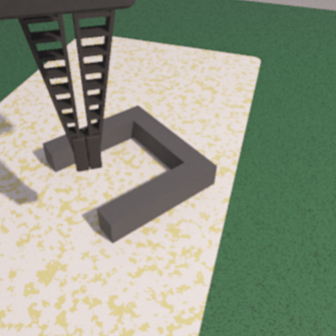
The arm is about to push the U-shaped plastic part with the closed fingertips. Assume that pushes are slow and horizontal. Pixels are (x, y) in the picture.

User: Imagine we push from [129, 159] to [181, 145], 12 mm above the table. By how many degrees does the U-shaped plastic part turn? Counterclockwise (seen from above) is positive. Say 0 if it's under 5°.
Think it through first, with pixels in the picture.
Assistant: In the picture, it goes mostly right.
The center of mass is at [137, 158].
The push's line passes through the center of mass.
Pushing right, through the center of mass, slides it with almost no turn.
Answer: 0
